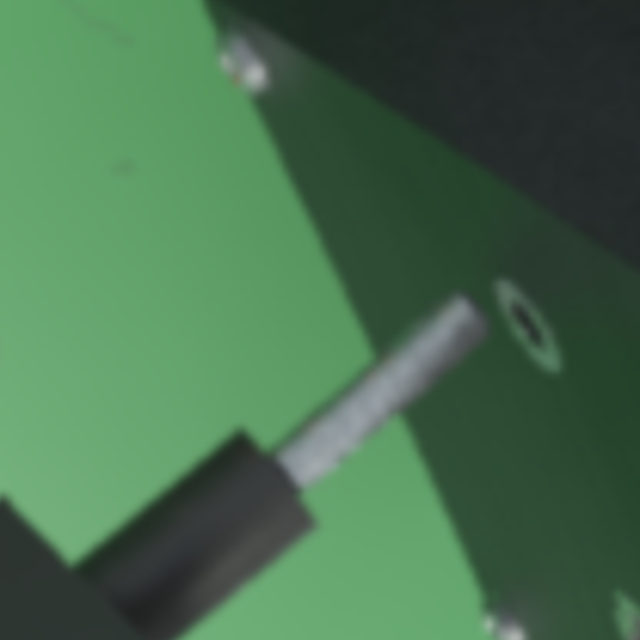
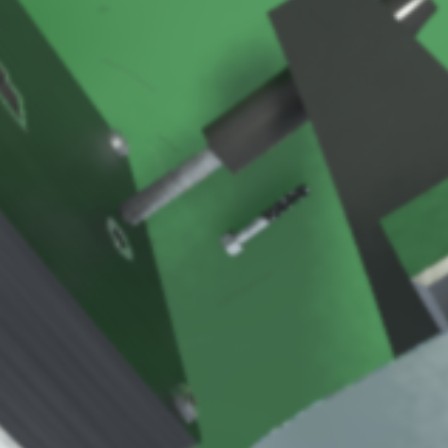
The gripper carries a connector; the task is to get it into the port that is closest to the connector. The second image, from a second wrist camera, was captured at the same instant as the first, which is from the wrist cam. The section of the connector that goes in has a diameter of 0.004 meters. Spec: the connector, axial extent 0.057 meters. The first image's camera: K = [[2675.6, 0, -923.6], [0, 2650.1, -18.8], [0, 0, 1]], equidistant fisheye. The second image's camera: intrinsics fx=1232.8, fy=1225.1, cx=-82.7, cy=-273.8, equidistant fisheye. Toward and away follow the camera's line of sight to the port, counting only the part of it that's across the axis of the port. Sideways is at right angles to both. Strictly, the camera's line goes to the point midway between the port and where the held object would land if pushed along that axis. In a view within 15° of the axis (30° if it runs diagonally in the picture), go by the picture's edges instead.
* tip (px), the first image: x=475, y=307
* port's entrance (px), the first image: x=528, y=325
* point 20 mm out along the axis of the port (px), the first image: x=289, y=491
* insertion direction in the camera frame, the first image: [0.83, -0.54, -0.13]
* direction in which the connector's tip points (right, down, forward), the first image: [0.75, -0.64, -0.15]
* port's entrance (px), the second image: x=119, y=239
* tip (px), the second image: x=124, y=216
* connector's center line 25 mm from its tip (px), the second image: x=256, y=124
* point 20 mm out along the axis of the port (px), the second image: x=236, y=175
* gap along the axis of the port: 1.5 mm
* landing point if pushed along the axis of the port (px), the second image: x=116, y=221
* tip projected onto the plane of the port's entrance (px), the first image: x=492, y=296
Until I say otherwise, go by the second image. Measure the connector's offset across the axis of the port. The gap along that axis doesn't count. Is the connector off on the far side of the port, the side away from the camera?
Yes
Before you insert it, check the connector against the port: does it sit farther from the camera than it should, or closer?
Farther
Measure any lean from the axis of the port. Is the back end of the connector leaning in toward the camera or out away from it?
toward
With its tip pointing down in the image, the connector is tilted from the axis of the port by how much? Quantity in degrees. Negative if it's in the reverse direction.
6
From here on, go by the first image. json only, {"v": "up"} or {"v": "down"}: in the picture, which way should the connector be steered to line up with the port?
{"v": "down"}
